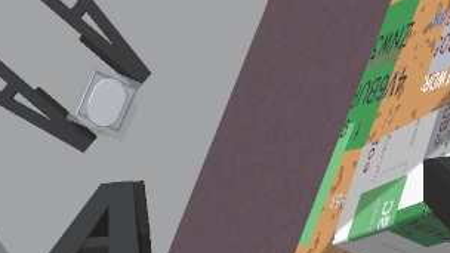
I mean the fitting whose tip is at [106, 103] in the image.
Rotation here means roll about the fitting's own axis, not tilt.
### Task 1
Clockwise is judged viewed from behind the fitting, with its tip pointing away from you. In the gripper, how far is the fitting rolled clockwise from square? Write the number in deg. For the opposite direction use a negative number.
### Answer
+16.9
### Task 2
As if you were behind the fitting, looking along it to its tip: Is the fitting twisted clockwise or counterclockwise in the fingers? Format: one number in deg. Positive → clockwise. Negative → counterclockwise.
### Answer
+16.9
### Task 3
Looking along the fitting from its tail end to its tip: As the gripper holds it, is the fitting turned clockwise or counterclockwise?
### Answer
Clockwise
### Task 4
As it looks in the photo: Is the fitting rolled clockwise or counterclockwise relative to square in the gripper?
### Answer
Counterclockwise
